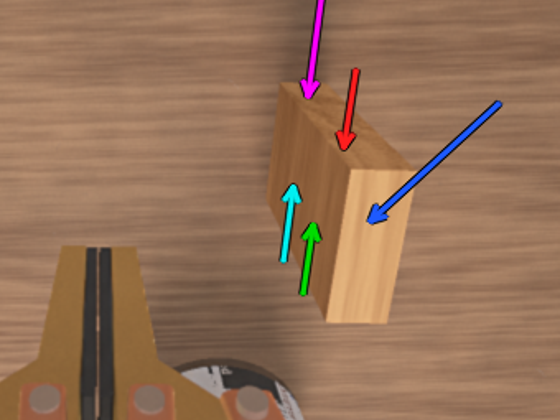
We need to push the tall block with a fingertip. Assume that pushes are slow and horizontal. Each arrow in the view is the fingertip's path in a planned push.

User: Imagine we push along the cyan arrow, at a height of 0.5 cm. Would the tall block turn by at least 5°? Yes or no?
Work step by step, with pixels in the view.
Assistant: The push goes from (283, 260) to (293, 187).
In the view, it goes mostly up.
The center of mass is at (326, 187). Projected to the push's height, it's at (298, 148).
The push's line passes through the center of mass.
Pushing up, through the center of mass, slides it with almost no turn.
Answer: No
